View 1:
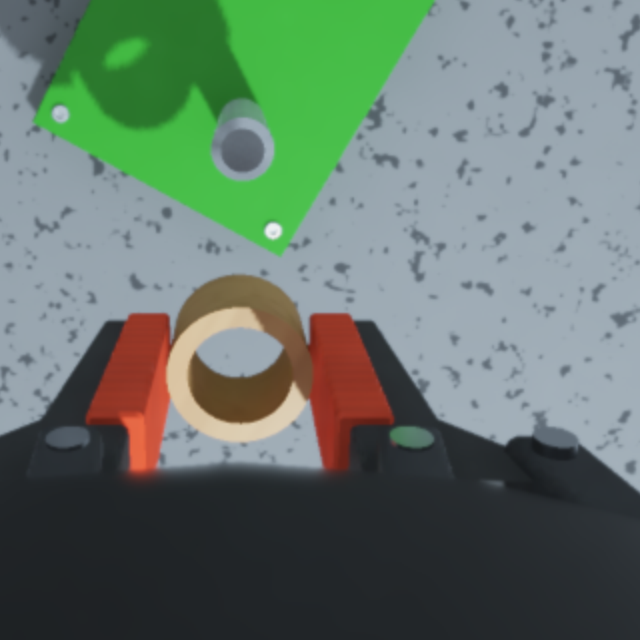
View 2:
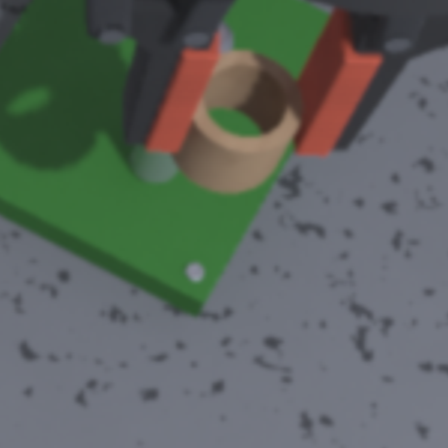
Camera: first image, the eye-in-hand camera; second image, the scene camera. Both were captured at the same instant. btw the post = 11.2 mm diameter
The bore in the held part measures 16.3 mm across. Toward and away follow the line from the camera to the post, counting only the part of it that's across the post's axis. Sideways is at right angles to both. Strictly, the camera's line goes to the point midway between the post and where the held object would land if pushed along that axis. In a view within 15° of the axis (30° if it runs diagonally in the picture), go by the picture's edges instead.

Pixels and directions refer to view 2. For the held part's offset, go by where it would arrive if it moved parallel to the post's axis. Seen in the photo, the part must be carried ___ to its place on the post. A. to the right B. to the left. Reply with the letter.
B
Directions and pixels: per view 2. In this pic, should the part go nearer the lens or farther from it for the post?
Farther
